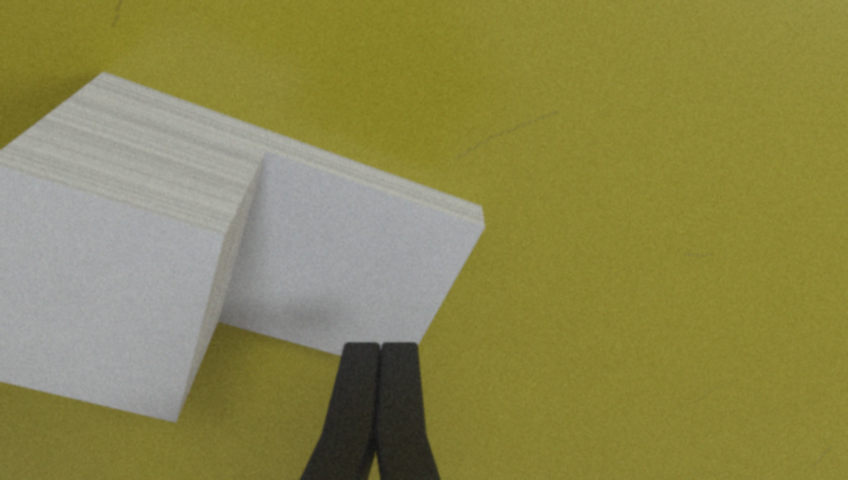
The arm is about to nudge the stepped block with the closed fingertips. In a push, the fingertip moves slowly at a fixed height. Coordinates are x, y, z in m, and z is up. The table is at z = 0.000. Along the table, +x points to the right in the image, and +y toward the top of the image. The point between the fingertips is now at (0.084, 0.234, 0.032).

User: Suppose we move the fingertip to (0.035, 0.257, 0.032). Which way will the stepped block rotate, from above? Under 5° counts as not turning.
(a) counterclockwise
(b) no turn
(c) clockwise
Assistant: b

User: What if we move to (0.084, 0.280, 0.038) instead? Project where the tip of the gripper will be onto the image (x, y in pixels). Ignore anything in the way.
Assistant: (370, 215)
